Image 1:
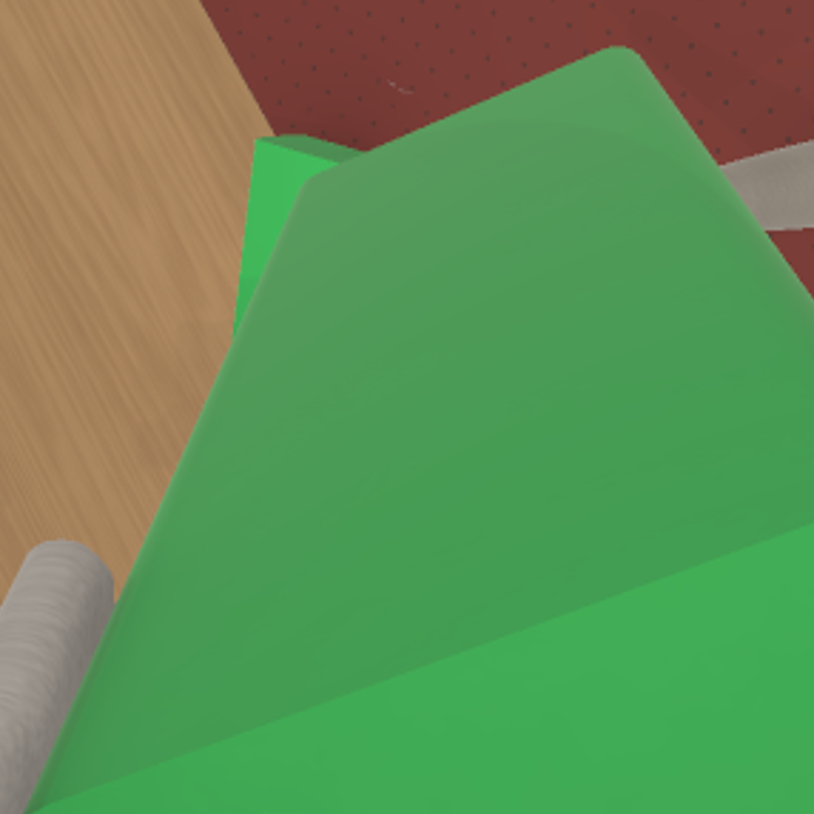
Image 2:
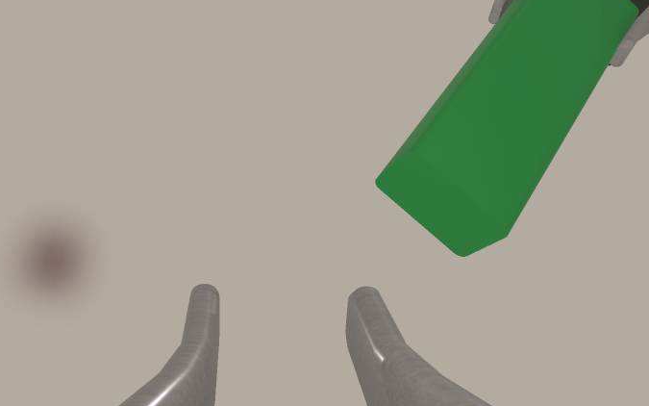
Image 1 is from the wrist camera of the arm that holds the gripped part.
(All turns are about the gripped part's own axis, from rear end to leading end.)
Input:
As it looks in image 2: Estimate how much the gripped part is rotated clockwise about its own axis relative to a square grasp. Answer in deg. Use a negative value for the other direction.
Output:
24

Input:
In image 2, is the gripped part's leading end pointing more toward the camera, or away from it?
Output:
Toward

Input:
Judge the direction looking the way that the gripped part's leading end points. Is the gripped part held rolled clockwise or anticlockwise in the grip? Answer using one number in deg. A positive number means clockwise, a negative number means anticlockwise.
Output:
-24
